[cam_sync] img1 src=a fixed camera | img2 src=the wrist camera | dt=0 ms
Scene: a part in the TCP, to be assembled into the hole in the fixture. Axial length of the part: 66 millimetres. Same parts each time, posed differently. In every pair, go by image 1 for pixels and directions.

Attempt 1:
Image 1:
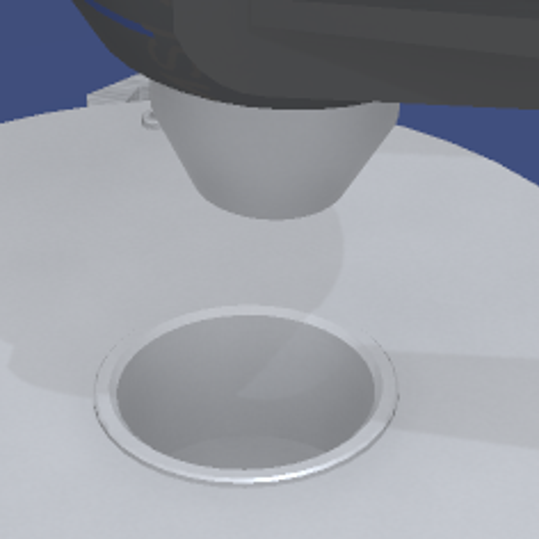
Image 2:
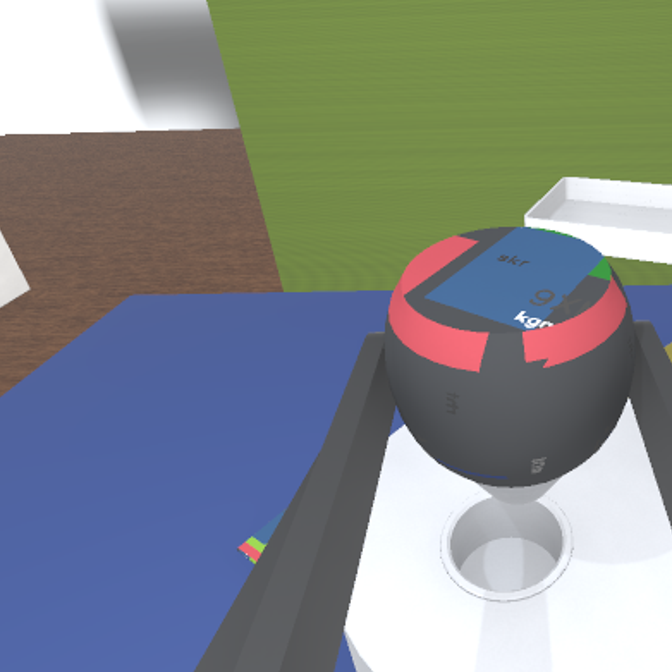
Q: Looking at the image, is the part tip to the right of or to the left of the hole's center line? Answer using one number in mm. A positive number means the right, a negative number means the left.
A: 3.5
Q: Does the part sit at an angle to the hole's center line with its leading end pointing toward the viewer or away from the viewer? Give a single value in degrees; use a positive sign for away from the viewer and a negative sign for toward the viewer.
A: 1.3
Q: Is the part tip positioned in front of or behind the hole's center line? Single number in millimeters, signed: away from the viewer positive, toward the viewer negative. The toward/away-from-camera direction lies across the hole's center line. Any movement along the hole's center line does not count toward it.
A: 4.0
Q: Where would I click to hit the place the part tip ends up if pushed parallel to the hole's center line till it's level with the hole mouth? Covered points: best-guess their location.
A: [270, 365]

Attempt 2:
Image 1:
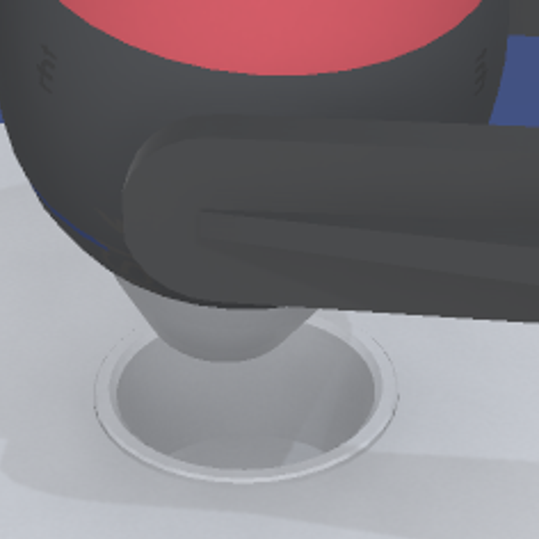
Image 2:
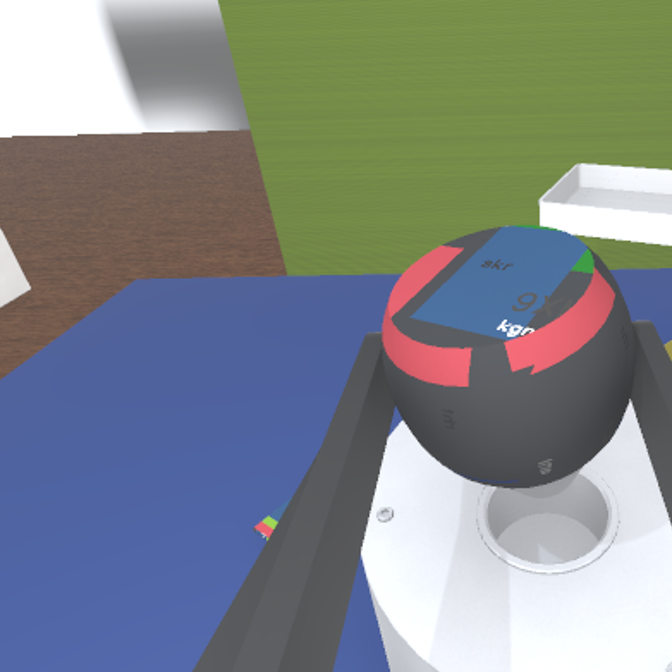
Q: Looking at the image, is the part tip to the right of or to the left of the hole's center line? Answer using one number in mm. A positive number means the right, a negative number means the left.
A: -3.0
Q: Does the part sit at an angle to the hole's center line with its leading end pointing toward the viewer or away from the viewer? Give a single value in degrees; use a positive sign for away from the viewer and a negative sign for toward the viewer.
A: 11.2
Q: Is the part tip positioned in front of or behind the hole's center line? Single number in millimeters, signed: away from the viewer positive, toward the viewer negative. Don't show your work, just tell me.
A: -0.4
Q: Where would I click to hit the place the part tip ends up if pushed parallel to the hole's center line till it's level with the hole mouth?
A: [222, 385]

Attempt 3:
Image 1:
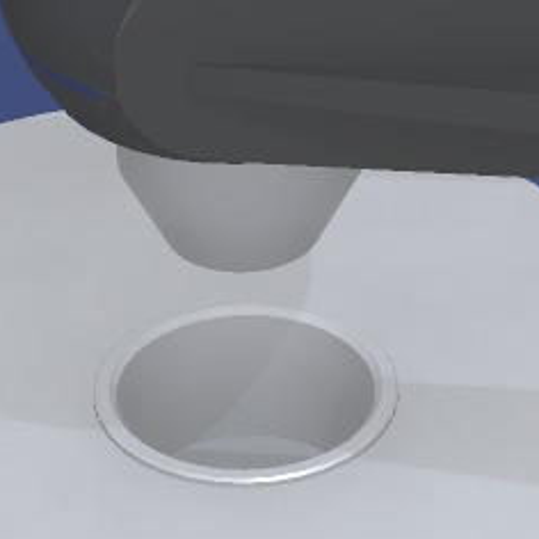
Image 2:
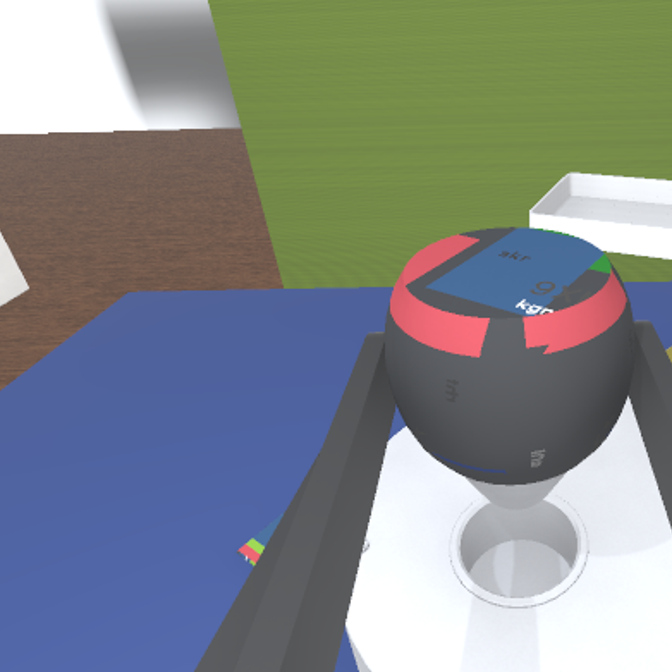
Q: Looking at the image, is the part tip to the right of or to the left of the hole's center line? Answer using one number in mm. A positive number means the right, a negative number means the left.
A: 0.0
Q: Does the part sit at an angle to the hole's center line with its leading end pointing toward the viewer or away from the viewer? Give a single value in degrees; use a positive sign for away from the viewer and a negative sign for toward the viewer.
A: 0.0
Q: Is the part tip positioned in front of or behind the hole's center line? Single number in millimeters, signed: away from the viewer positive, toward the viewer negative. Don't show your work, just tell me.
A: 0.0
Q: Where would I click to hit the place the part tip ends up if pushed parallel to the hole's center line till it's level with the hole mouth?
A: [245, 383]

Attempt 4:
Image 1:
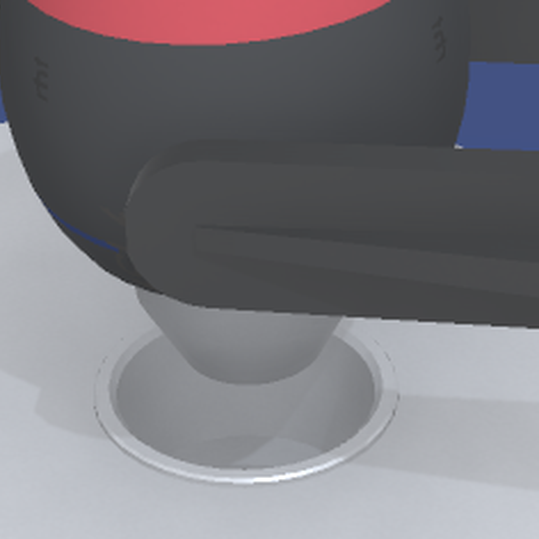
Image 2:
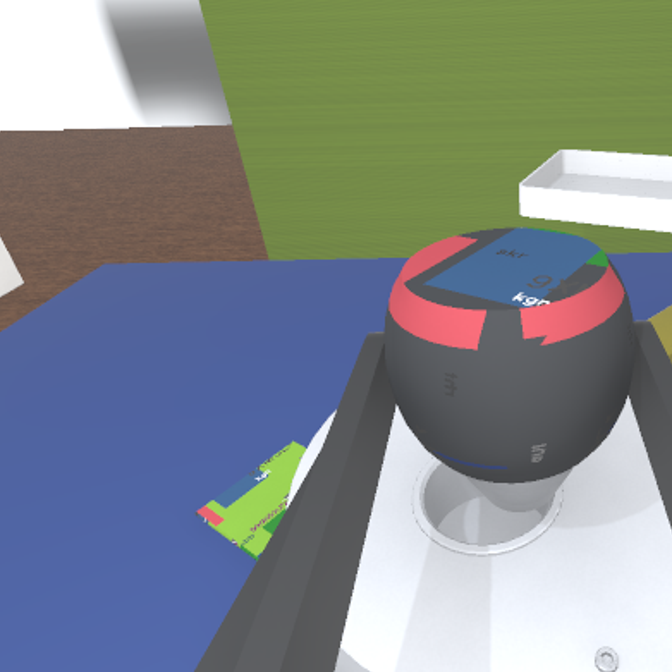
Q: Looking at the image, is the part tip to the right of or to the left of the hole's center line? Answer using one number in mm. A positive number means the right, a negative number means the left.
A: 1.1
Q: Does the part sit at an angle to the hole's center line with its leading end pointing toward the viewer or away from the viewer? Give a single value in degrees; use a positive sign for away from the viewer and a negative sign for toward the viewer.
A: 1.1
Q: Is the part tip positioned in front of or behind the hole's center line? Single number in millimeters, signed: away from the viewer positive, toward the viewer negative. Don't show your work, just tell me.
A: 8.8
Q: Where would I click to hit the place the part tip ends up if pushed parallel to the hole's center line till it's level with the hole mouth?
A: [252, 344]

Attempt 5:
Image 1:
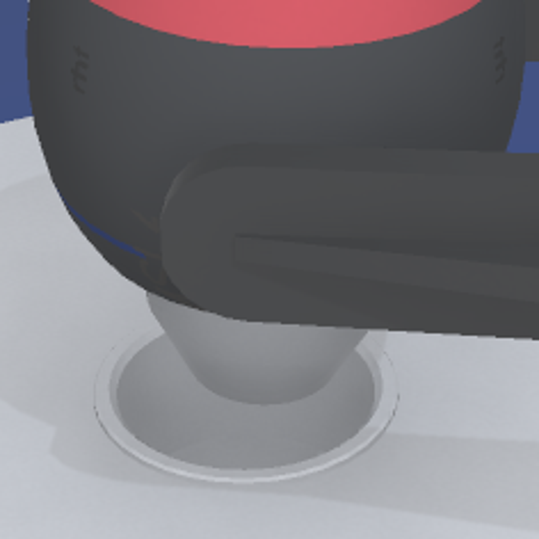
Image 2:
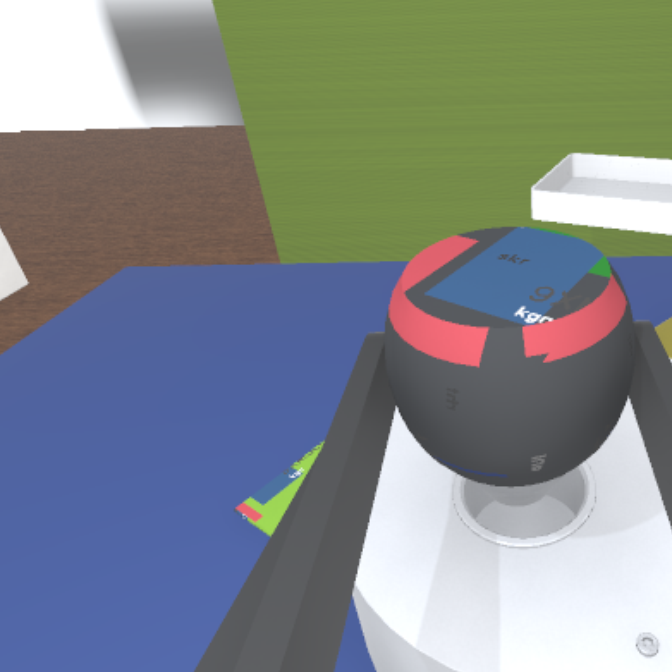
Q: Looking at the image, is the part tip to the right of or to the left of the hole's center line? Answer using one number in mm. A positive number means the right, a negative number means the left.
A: 2.3
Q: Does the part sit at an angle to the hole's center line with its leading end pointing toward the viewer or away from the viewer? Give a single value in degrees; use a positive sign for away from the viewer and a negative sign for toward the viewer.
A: 1.0
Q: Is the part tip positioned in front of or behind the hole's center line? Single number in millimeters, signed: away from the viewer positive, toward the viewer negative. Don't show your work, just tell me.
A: -2.0
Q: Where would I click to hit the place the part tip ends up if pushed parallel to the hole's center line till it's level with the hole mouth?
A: [262, 392]

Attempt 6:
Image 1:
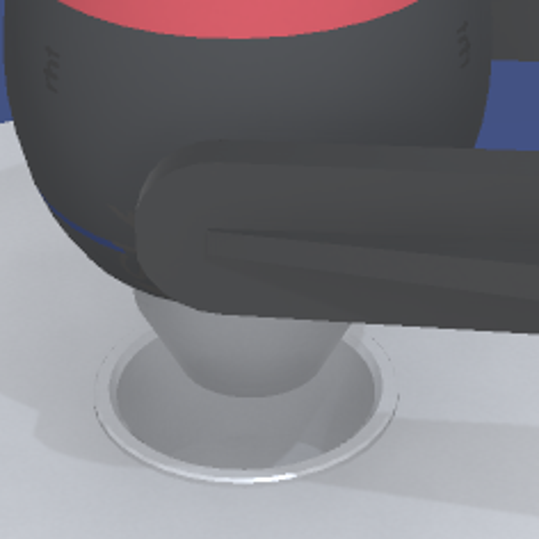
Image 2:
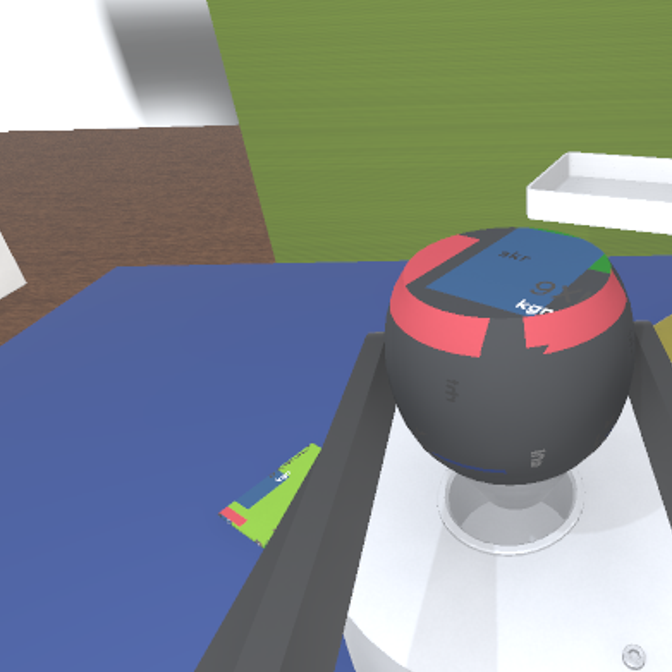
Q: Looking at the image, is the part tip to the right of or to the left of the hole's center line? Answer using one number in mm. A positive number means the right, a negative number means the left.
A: 1.0
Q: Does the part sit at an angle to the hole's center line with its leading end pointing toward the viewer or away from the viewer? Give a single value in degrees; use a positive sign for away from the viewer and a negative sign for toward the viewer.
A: 0.0
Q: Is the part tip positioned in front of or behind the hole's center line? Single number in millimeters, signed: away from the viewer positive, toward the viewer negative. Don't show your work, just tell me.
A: 1.5
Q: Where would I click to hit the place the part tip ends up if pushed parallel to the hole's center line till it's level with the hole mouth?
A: [252, 376]
